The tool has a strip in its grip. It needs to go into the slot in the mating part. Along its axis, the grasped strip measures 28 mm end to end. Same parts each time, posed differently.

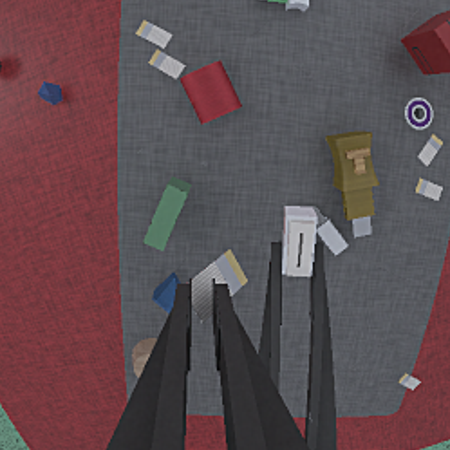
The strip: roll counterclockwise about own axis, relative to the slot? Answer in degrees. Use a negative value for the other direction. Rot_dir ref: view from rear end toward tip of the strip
+32

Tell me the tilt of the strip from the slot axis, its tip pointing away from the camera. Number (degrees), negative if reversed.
-12

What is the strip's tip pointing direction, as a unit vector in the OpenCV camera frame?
[0.59, -0.49, 0.64]

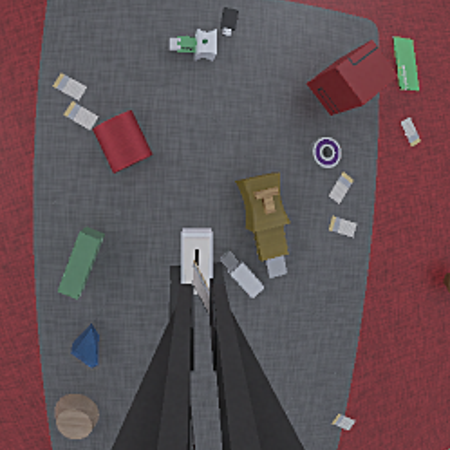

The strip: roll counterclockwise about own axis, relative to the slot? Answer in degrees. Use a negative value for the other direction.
+27

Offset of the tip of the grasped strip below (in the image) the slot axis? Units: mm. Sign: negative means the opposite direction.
+0.8

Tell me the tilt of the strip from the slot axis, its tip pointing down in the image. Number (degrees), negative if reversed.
-6

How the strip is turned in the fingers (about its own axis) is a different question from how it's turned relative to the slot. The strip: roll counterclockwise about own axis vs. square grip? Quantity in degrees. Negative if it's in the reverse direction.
+27

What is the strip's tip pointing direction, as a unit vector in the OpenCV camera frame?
[-0.02, -0.32, 0.95]

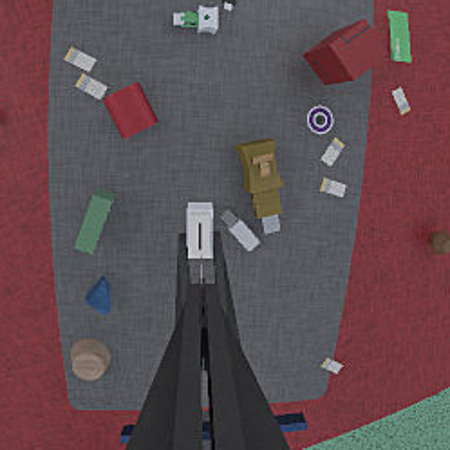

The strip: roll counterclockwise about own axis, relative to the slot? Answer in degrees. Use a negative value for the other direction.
0

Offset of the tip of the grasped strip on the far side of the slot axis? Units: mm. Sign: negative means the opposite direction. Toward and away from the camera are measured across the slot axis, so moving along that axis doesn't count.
-0.3

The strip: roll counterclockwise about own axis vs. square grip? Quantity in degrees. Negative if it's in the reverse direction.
0

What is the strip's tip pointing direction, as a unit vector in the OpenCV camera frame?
[-0.03, -0.35, 0.94]

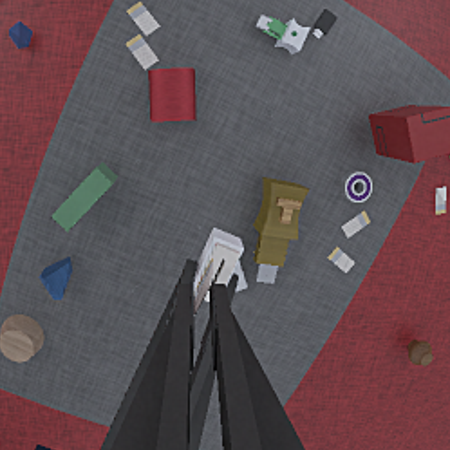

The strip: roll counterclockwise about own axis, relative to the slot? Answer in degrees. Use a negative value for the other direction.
-3

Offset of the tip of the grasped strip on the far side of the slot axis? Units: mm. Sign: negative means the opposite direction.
-2.8

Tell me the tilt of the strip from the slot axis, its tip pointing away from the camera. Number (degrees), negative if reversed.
-1

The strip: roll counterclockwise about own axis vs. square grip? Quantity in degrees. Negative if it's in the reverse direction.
-26

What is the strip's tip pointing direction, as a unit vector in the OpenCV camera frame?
[0.03, -0.34, 0.94]
